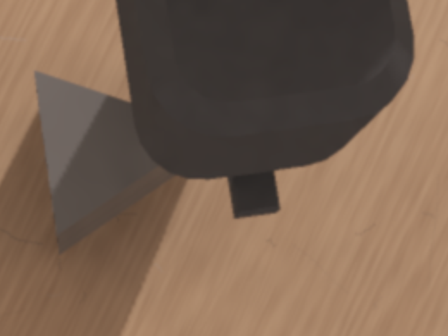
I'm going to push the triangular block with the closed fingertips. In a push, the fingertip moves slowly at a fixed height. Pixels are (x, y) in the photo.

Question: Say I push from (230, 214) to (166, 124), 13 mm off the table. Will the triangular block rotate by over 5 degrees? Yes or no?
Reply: Yes
